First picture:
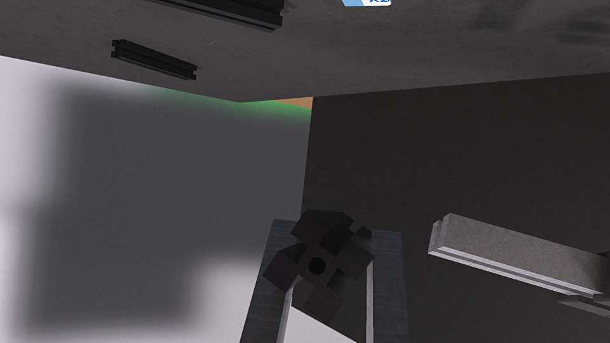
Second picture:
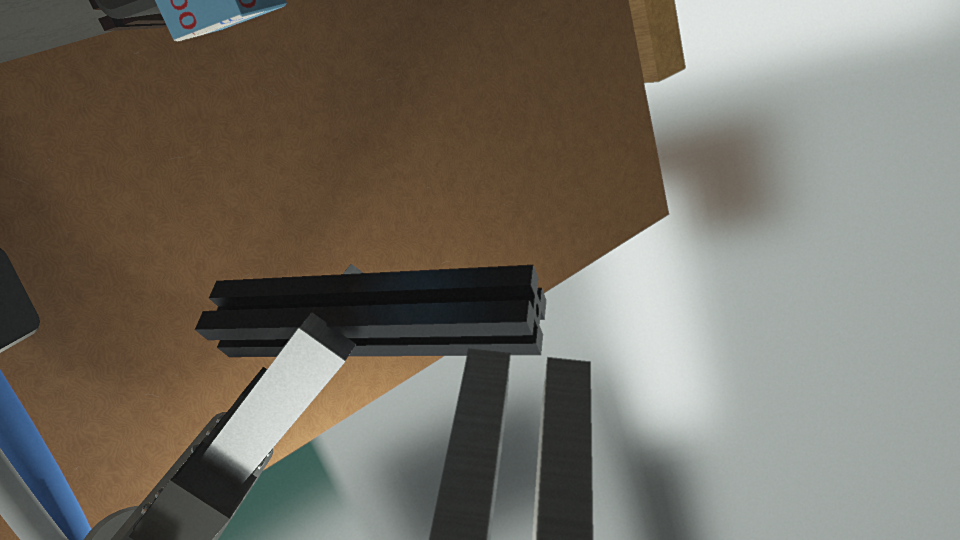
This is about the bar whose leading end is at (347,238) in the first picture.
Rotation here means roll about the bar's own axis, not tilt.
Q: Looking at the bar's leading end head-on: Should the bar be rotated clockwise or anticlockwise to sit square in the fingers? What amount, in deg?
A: clockwise, 29°

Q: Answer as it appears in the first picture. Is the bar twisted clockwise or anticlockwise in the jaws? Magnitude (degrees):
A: clockwise, 29°

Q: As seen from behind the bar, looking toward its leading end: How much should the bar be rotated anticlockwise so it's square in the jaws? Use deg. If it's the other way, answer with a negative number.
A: 29
